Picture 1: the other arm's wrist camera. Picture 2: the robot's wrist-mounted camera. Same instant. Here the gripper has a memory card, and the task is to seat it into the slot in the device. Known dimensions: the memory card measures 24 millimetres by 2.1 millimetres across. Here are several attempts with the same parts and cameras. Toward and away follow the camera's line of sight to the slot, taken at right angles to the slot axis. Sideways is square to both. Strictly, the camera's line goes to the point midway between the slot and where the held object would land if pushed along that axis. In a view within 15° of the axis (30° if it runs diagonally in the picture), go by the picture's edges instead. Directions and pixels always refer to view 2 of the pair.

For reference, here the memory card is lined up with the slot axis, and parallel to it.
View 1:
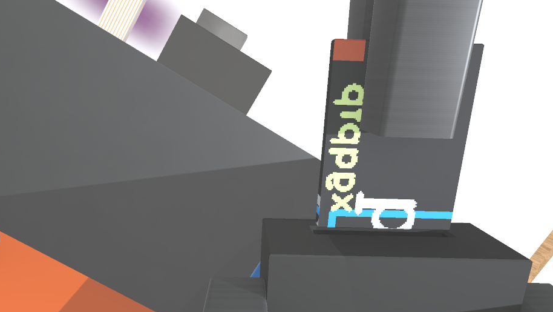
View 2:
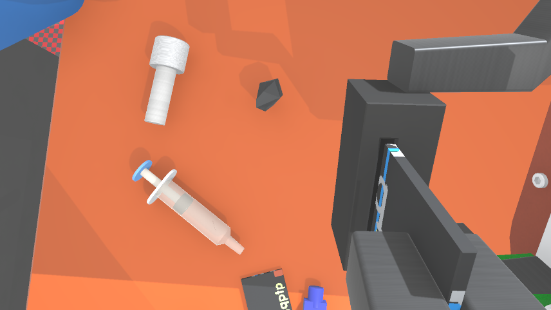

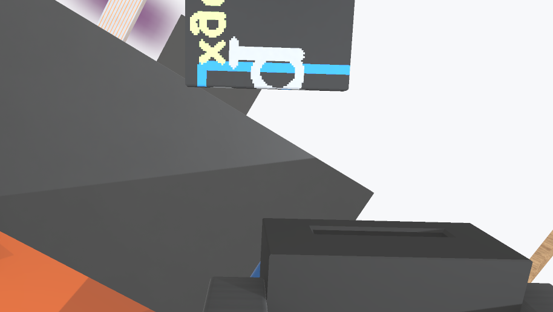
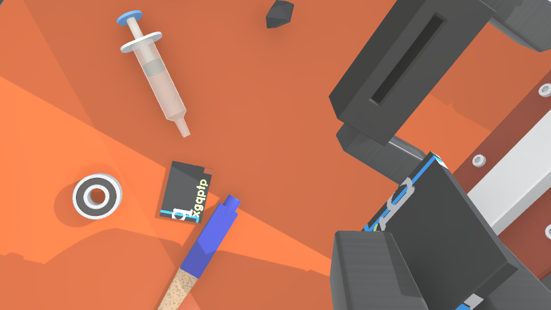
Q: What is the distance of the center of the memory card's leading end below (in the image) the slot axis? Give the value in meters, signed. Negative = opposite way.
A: 0.0226
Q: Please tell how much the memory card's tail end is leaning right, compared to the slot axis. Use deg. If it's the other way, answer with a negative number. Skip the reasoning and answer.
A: -5
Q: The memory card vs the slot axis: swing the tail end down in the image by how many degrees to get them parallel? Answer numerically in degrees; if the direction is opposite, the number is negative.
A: 3
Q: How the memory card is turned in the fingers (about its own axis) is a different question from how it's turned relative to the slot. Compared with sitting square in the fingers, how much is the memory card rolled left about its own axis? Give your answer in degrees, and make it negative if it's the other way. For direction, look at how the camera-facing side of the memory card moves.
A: -29
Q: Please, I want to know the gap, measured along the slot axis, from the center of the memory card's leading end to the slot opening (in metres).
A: 0.0250

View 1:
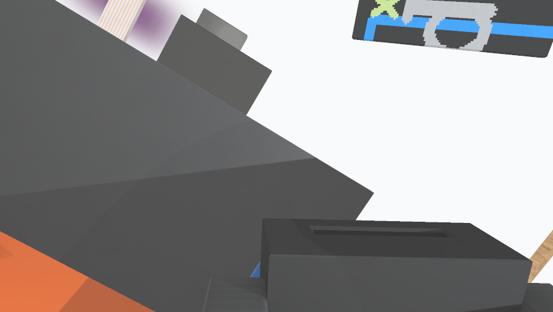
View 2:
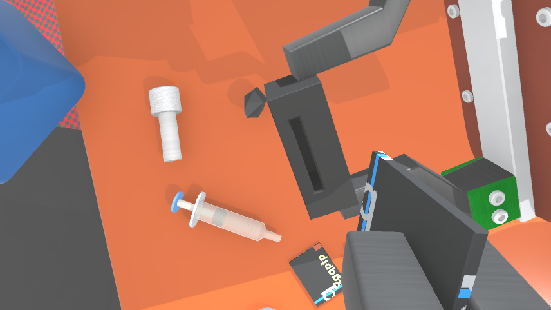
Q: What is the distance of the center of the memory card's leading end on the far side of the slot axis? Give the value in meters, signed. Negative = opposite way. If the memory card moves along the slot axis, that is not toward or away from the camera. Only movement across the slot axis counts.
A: -0.0002
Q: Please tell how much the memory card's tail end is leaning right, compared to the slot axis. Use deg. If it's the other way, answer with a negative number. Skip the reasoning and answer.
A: 7
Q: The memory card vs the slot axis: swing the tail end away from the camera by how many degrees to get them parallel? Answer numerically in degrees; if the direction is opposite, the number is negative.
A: 3
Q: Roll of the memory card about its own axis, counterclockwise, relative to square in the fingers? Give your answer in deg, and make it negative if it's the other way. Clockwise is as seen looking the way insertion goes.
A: -5
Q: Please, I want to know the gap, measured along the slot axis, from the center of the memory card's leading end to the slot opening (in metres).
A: 0.0313

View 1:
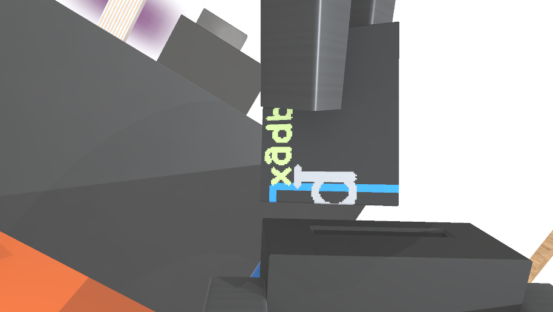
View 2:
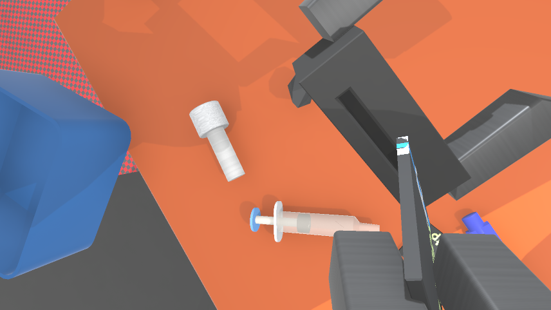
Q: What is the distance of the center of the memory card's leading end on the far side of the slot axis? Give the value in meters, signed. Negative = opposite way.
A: 0.0107
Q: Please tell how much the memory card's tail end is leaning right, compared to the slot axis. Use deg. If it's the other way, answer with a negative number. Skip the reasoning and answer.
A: -19
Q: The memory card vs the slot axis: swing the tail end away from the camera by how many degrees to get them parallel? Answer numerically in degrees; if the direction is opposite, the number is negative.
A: 0
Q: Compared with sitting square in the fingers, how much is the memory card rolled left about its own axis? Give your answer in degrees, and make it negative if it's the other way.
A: 24
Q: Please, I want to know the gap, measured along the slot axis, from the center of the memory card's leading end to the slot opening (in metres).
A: 0.0051
